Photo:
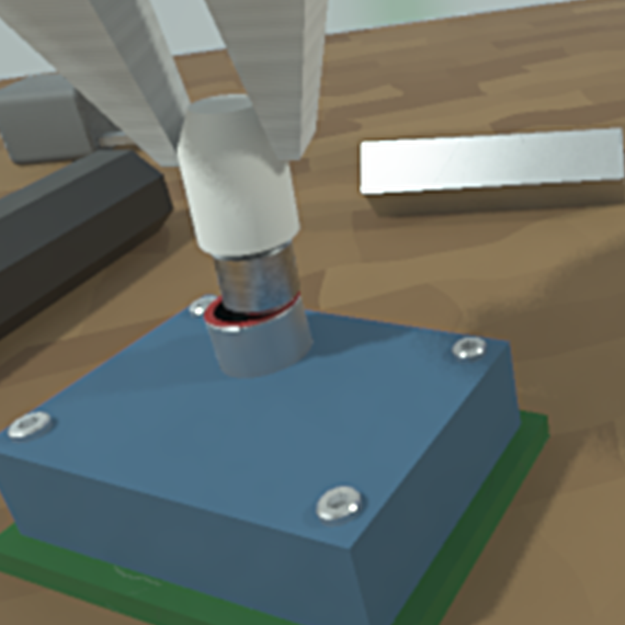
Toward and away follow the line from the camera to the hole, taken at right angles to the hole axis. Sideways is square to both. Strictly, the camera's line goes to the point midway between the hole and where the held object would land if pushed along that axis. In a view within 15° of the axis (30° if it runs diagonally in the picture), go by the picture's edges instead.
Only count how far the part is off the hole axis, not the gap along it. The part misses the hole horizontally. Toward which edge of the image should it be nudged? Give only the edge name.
left
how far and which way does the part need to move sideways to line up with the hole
2 mm left
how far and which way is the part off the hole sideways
2 mm right
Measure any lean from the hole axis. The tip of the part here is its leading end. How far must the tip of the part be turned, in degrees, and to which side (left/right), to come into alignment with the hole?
3.1 degrees, right
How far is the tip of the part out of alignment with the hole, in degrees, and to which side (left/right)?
3.1 degrees, left
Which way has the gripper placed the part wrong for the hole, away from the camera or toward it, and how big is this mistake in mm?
Toward the camera, 4 mm.
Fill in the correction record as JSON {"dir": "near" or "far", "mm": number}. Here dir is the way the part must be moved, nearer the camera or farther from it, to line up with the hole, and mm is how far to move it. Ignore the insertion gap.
{"dir": "far", "mm": 4}
